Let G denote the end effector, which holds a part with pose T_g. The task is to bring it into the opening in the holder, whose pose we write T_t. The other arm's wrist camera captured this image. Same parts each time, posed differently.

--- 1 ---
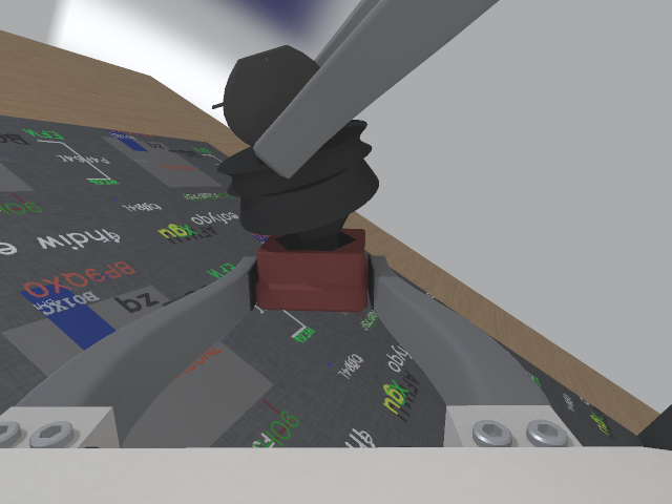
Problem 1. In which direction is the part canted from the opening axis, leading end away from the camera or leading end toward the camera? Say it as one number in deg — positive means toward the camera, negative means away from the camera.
-17

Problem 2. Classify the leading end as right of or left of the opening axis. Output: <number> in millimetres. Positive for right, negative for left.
0.7

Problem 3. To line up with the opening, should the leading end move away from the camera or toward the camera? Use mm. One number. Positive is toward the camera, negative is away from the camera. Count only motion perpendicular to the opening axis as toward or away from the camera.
3.7

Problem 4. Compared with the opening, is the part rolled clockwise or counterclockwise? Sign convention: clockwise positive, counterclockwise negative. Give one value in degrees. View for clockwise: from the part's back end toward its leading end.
-14

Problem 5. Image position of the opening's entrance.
x=315, y=239

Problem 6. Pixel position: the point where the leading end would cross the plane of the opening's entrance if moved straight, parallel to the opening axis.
x=316, y=236

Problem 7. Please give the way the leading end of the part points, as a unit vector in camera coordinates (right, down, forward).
[0.23, 0.78, 0.58]

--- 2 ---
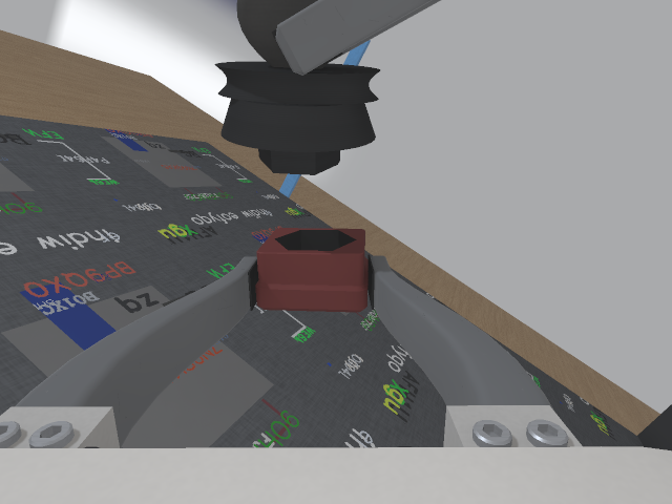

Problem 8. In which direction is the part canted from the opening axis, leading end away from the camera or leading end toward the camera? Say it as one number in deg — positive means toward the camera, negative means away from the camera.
-13

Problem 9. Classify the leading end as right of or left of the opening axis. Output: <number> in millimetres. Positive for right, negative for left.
-5.3

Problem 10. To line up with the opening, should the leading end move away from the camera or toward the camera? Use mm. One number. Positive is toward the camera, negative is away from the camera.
0.8

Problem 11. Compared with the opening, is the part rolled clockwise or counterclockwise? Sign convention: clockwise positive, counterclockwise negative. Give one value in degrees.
-1

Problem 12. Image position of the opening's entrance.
x=315, y=239

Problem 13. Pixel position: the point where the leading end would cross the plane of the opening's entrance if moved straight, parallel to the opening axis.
x=302, y=239

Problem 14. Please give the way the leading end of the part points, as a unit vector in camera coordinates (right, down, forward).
[-0.03, 0.86, 0.51]
